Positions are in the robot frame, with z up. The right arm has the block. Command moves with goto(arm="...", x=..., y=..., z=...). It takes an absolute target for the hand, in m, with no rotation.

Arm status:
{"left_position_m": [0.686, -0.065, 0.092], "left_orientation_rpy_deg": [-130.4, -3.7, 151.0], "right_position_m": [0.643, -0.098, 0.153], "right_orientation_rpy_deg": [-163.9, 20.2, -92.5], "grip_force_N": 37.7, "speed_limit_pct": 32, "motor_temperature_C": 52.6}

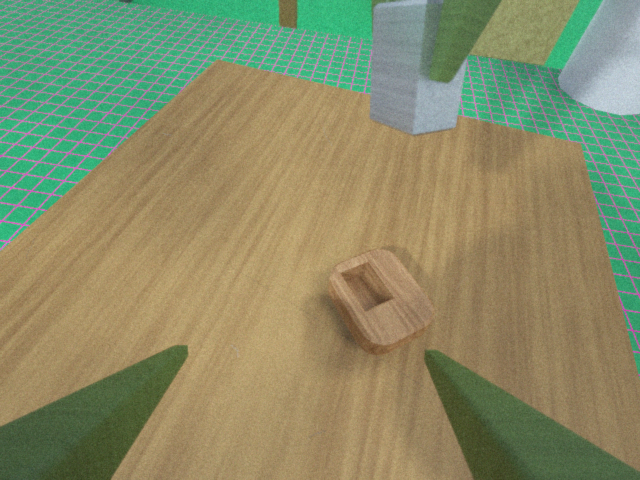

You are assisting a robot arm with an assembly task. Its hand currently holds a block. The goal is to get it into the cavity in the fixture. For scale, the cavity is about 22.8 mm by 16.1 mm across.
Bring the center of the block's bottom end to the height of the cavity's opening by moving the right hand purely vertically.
goto(arm="right", x=0.643, y=-0.098, z=0.068)

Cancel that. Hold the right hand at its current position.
goto(arm="right", x=0.643, y=-0.098, z=0.153)
